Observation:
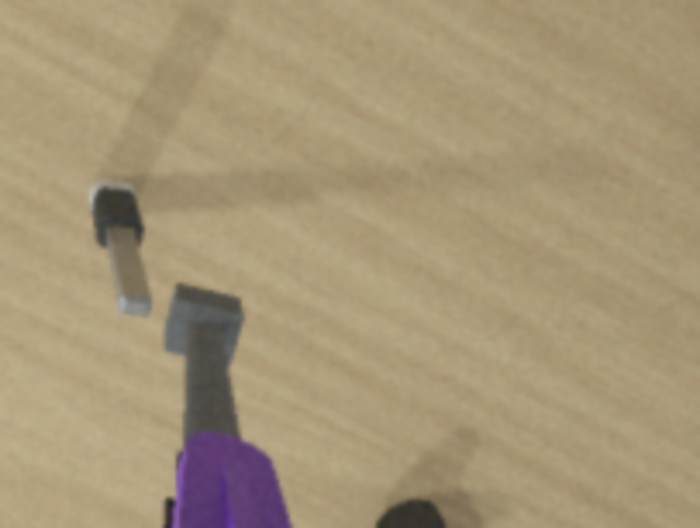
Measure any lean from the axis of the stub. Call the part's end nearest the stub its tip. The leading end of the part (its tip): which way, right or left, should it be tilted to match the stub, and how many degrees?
Left, 5°
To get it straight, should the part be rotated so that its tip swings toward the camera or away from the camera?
Toward the camera
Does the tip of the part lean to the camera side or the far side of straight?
It leans to the far side, by 2°.
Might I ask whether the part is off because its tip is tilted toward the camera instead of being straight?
No
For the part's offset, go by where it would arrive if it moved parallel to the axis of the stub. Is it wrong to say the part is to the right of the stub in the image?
No
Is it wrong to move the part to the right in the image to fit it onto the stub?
Yes
